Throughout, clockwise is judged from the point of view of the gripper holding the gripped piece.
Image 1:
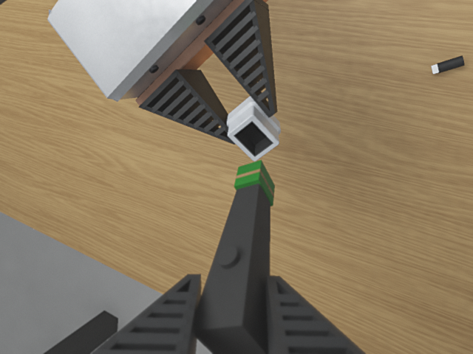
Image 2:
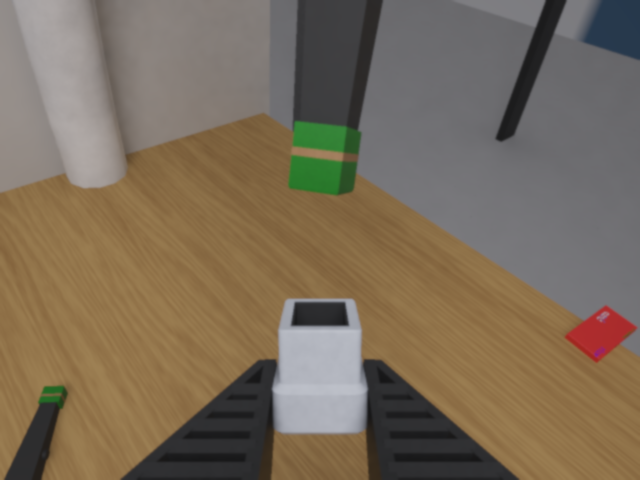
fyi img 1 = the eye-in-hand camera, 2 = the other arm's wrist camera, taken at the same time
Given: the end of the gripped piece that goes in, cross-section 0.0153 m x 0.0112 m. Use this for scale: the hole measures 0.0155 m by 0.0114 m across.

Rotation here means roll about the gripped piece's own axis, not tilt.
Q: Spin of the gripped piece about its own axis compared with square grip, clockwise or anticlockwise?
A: Anticlockwise
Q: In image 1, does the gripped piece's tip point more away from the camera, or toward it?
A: Away
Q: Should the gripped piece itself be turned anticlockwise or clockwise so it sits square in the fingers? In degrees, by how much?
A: Clockwise, 27°
